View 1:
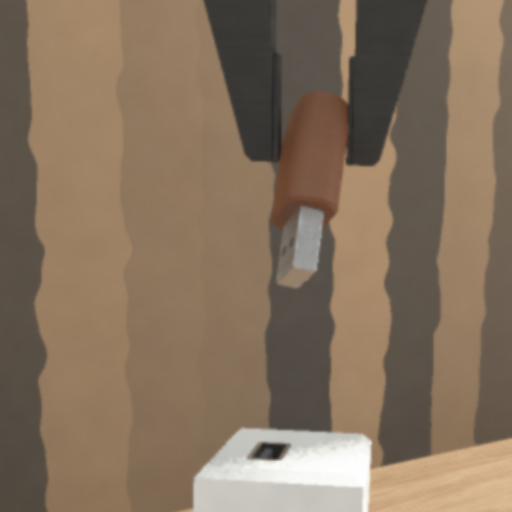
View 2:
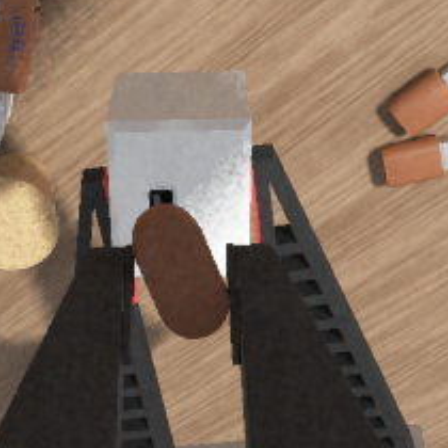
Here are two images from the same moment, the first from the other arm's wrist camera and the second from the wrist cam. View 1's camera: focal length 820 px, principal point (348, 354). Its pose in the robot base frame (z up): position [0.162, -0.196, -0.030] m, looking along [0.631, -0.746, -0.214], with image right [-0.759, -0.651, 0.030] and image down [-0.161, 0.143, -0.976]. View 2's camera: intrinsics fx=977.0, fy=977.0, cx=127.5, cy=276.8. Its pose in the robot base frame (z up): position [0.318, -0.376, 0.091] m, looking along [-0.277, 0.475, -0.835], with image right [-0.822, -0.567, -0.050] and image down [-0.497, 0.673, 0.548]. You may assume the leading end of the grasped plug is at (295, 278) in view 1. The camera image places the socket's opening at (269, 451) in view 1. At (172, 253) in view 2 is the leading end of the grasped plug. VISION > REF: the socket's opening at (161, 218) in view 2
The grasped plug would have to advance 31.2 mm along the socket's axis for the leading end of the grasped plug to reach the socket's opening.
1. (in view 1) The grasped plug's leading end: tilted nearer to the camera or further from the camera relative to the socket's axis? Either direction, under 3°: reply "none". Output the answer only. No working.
Nearer
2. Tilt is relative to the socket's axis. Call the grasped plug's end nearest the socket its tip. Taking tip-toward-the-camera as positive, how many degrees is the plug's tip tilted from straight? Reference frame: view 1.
20 degrees
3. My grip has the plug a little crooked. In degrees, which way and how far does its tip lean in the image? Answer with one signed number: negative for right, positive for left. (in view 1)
6°
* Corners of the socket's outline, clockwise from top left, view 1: (262, 442), (287, 444), (277, 460), (250, 458)
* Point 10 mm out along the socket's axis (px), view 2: (160, 239)
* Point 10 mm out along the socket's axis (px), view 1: (271, 396)
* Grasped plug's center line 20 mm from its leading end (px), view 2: (178, 266)
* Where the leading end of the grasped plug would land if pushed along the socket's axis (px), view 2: (174, 183)
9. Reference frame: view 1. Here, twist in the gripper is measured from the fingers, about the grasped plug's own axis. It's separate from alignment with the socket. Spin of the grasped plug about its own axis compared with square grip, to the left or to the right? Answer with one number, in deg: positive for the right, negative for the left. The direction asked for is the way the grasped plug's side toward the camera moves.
22
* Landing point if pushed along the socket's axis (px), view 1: (290, 442)
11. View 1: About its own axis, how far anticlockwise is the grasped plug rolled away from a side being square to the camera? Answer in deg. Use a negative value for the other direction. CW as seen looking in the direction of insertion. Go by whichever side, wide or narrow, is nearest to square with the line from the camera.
14
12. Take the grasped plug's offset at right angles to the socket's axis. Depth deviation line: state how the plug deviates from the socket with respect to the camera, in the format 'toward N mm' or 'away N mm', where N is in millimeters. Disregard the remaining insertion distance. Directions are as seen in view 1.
away 7.1 mm
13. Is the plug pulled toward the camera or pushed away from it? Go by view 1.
pushed
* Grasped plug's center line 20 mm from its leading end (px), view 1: (308, 179)
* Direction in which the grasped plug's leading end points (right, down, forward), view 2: [0.01, -0.12, 0.99]
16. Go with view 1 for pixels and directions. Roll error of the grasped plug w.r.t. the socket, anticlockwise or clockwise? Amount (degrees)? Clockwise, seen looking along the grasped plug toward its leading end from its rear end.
22° anticlockwise
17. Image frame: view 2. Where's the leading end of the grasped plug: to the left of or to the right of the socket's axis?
Right
